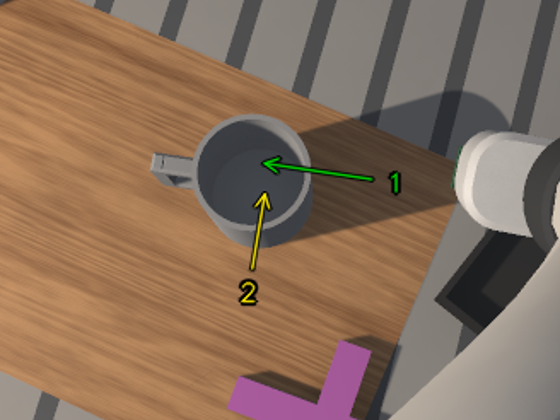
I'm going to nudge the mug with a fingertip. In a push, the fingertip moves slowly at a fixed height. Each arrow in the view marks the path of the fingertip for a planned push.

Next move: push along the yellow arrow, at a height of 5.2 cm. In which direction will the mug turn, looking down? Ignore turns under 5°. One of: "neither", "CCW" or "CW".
CCW
